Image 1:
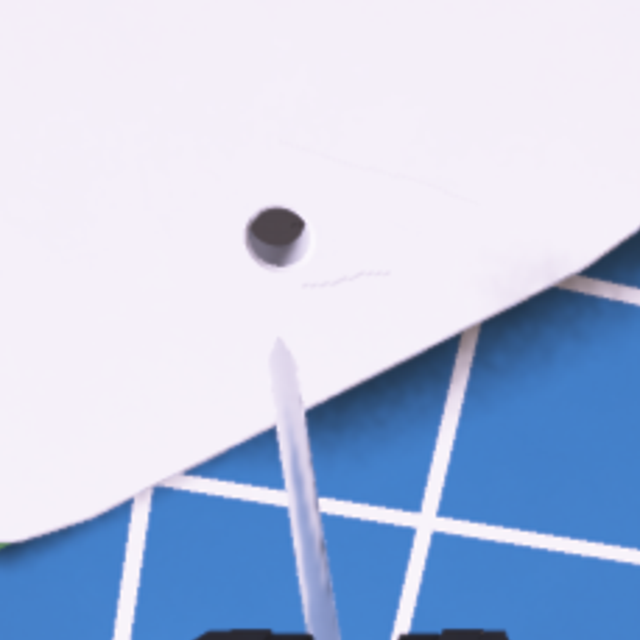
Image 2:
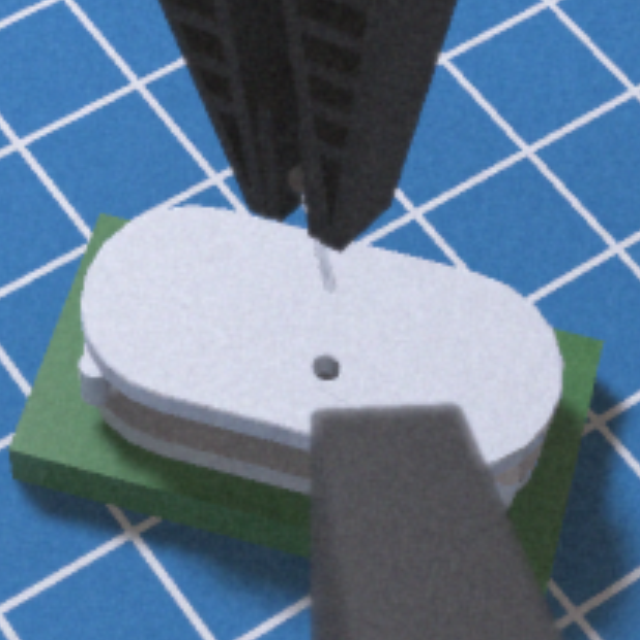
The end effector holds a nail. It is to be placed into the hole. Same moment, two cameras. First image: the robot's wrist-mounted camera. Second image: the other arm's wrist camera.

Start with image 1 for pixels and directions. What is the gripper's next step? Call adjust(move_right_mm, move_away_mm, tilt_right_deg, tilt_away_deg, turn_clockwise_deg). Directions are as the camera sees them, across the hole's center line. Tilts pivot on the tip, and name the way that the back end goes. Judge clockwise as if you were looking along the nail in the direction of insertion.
adjust(1.2, 0.1, 0, -16, 0)
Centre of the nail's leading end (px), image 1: (278, 337)
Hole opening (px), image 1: (280, 238)
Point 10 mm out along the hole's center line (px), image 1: (287, 283)
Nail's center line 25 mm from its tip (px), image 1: (318, 602)
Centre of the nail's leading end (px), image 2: (331, 293)
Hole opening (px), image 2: (327, 367)
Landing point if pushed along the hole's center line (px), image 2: (321, 363)
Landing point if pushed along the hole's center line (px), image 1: (263, 238)
